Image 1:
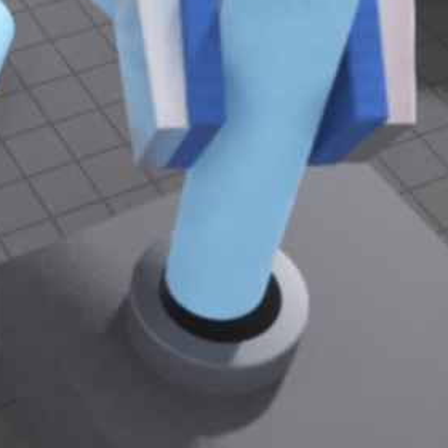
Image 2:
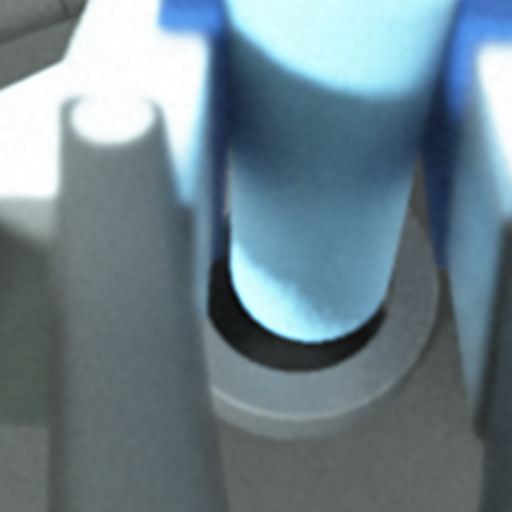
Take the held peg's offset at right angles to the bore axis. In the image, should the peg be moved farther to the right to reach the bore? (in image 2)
No

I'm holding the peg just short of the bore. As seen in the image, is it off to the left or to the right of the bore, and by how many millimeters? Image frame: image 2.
To the right, 1.4 mm
